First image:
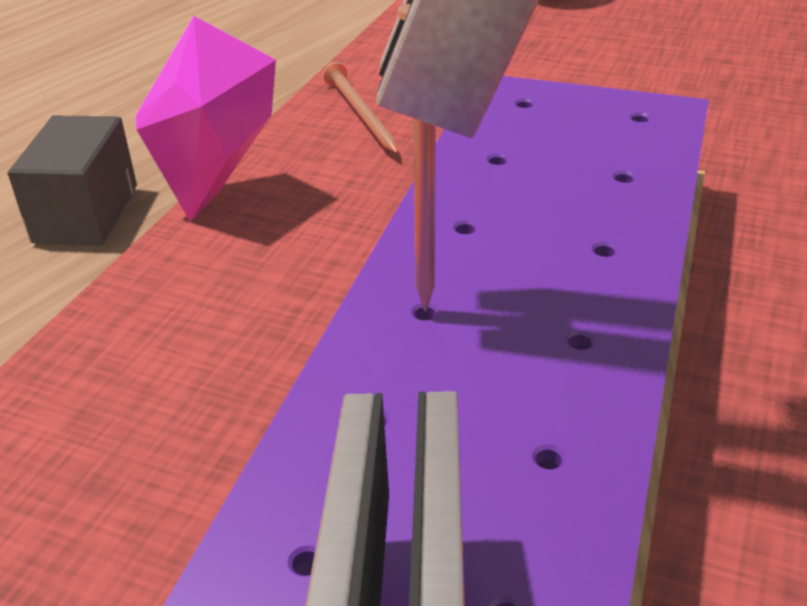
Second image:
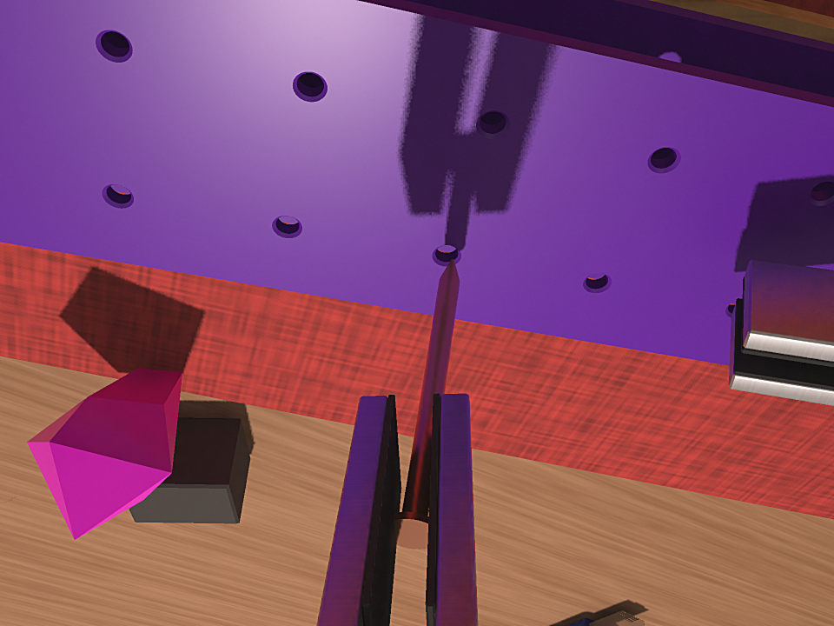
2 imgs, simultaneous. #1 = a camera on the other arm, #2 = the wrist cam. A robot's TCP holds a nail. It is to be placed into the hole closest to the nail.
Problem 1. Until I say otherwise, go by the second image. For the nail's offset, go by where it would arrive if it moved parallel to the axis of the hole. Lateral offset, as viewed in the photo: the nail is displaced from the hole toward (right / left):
Right
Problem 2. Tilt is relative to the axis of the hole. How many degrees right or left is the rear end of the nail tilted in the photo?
7° left.
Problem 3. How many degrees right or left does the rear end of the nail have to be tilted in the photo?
7° right.
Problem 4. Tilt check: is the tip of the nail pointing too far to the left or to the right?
right
